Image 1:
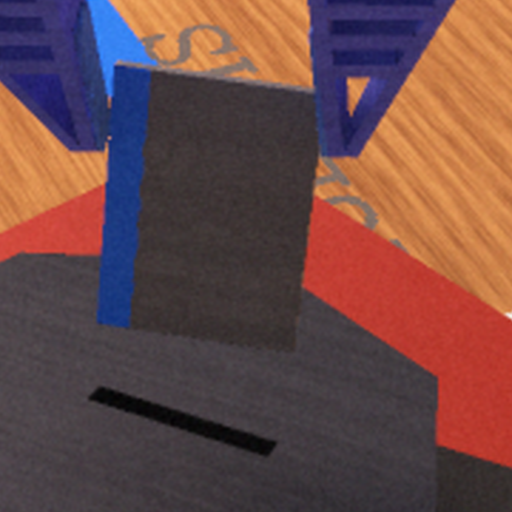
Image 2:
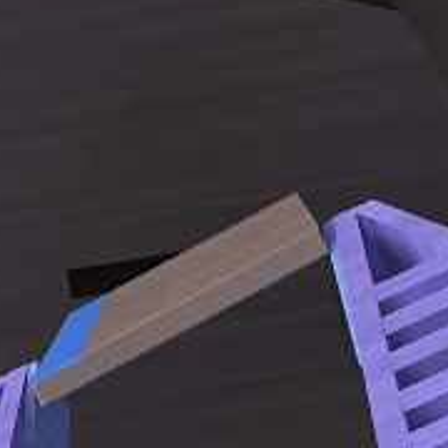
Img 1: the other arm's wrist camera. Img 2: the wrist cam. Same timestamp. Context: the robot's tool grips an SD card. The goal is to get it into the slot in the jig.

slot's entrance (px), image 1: [181, 420]
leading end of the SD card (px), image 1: [196, 335]
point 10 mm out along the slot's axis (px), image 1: [179, 355]
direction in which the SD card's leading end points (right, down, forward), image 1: [-0.10, 0.83, 0.55]
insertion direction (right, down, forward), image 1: [0.01, 0.70, 0.71]
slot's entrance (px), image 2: [191, 264]
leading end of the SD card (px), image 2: [188, 262]
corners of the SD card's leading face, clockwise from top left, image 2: [69, 313], [295, 191], [306, 212], [80, 334]
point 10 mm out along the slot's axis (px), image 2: [193, 302]
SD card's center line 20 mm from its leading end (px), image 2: [184, 293]
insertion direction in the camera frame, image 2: [0.04, -0.07, 1.00]
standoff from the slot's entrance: 10 mm
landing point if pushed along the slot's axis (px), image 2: [185, 226]
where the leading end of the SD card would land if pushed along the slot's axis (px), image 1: [197, 402]
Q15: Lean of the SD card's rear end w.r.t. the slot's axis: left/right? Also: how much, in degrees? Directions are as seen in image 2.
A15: 1° left
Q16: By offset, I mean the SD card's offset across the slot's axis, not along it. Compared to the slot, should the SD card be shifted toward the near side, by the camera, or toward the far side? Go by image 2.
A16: Toward the far side, 4 mm.
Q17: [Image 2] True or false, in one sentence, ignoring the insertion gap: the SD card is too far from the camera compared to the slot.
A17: False, it is not too far from the camera.
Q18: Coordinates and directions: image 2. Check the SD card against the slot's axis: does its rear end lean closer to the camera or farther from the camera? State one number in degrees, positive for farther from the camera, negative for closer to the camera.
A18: -13
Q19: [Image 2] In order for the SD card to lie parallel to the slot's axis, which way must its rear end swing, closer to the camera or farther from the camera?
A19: farther
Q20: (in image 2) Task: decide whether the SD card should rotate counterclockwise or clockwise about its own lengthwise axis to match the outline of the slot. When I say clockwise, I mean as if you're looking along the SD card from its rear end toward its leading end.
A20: clockwise
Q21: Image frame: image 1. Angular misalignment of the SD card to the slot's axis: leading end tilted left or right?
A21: left
